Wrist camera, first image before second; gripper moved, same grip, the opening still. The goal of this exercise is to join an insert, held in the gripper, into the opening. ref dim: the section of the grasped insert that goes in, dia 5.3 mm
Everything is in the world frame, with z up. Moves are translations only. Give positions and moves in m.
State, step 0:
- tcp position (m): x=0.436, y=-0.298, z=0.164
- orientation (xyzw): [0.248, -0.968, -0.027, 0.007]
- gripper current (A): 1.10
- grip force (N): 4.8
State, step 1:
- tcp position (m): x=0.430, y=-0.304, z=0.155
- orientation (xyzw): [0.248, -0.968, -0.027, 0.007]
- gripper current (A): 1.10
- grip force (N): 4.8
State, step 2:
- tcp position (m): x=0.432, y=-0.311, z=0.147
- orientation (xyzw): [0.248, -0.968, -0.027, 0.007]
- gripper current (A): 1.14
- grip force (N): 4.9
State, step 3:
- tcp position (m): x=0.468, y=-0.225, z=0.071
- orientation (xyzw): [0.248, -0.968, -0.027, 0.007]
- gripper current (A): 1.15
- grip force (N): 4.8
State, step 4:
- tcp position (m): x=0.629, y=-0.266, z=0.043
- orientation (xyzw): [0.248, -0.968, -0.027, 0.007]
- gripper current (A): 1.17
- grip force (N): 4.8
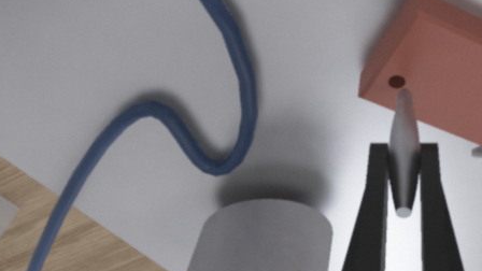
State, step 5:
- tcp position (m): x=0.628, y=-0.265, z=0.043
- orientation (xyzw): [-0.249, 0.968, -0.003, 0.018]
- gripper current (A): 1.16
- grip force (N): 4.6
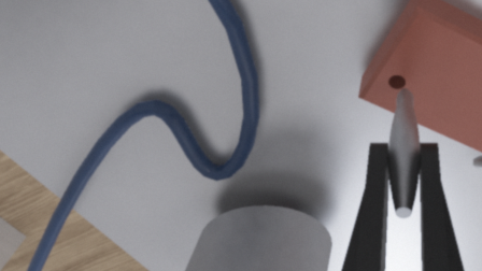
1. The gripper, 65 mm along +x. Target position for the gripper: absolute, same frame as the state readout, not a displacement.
x=0.693, y=-0.265, z=0.043
